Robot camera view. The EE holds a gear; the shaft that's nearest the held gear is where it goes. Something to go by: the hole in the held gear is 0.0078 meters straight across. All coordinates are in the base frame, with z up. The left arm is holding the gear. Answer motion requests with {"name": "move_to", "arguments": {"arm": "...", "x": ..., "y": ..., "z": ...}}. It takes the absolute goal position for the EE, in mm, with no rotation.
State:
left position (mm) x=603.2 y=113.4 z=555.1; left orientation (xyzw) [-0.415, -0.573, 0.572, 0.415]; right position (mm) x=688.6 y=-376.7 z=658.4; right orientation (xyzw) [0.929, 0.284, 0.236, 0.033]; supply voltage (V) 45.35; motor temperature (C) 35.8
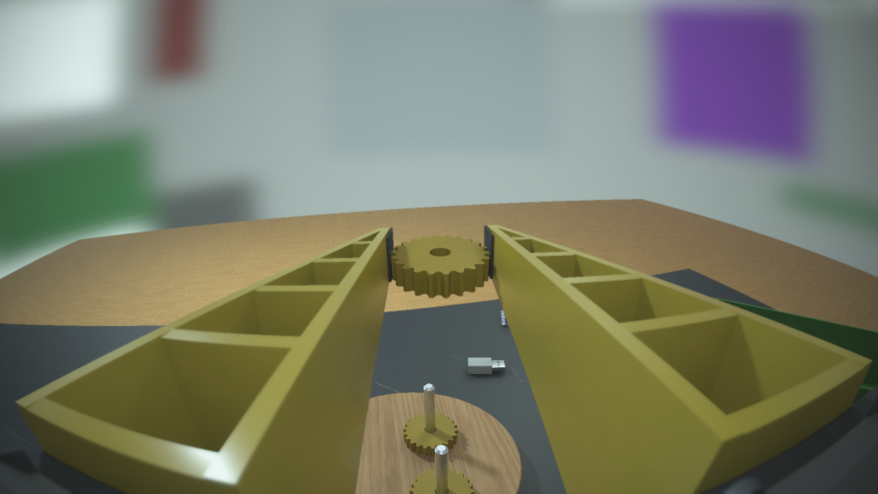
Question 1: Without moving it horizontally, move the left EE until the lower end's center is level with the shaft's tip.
{"name": "move_to", "arguments": {"arm": "left", "x": 603.2, "y": 113.4, "z": 463.9}}
